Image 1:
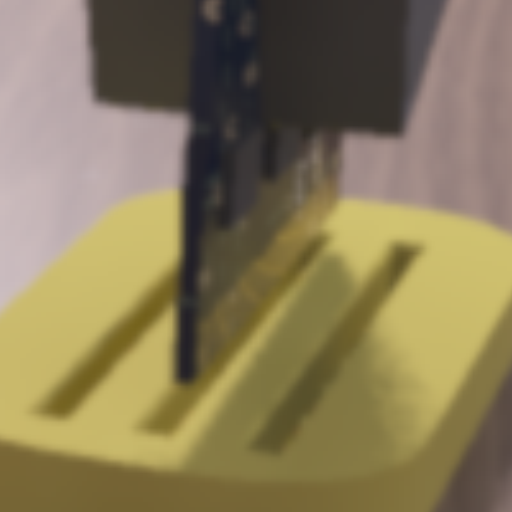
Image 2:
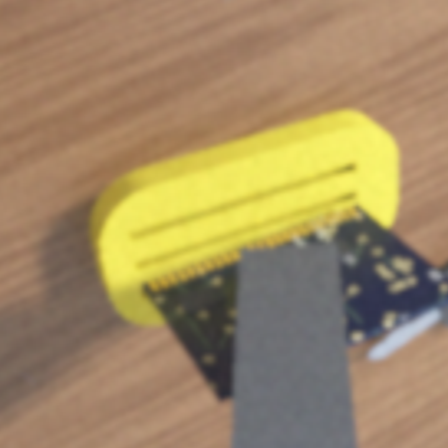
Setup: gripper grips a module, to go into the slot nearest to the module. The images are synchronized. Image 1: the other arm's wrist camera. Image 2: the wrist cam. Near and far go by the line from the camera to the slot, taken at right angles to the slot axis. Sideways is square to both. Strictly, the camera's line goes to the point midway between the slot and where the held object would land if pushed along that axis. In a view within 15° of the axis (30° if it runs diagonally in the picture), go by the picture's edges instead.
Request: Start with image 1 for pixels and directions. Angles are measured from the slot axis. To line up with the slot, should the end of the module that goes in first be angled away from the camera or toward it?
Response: away
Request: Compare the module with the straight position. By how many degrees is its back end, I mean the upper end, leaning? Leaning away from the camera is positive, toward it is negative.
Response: +1.7°
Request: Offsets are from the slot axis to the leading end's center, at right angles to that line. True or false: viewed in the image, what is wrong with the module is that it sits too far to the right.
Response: True
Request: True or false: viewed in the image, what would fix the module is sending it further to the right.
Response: False
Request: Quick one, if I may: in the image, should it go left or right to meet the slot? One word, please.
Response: left
